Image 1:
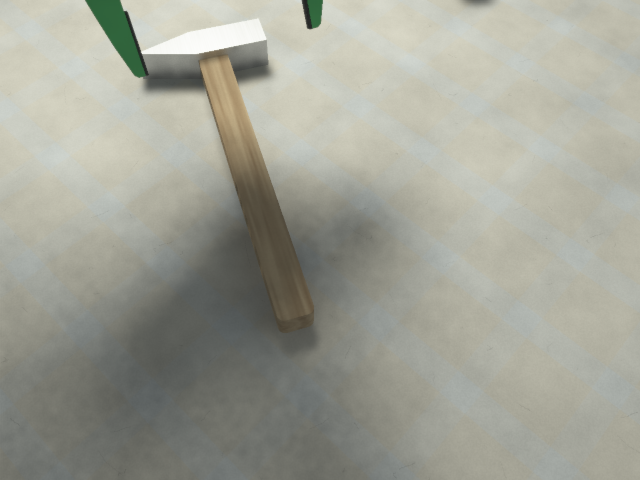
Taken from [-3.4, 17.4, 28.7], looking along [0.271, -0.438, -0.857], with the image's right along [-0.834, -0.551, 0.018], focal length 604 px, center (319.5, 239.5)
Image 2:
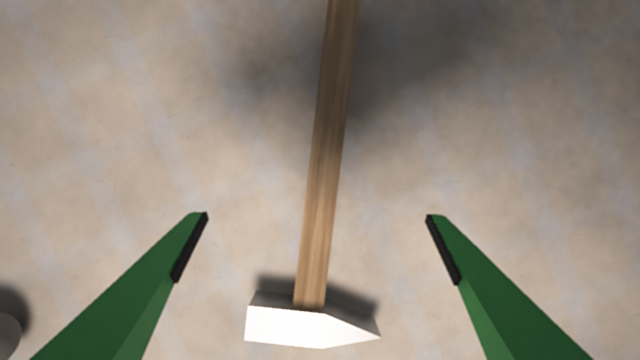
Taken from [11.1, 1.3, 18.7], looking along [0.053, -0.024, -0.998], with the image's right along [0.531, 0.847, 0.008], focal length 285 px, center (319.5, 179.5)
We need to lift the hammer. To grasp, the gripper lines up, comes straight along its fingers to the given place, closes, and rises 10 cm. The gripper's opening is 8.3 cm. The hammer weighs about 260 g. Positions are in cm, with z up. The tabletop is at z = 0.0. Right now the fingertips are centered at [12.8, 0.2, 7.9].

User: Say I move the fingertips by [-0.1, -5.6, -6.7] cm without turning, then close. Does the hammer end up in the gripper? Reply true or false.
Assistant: false

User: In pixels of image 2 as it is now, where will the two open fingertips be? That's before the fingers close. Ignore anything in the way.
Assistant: [174, 241] and [307, 243]

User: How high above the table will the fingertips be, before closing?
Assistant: 1.2 cm
